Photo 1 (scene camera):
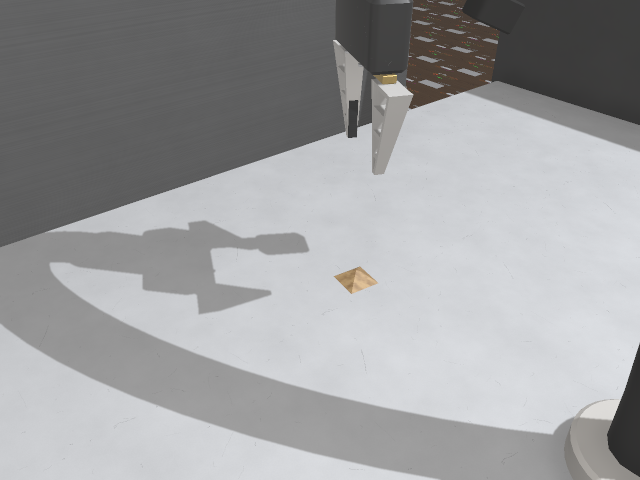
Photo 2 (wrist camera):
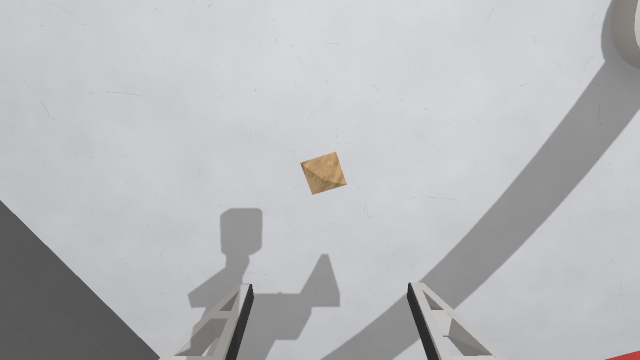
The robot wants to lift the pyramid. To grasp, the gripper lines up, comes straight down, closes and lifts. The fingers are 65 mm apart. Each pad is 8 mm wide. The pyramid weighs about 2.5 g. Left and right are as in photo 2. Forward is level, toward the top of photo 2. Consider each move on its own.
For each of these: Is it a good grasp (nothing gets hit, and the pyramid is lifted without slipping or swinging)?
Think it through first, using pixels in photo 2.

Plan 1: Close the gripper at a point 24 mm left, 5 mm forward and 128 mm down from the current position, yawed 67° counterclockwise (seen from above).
Open fingertips: [285, 202] and [312, 133]
Their height above the table: 7 mm
Way in: clear.
Between the pads: nothing. They close 4 mm short of it.
Answer: No

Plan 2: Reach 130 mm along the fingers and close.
Open fingertips: [288, 175] and [367, 173]
Their height above the table: 4 mm
Way in: clear.
The fingers overlap it by 8 mm from their tips.
They meet a corner or a slope.
That's too steep for friction to hold.
Answer: No
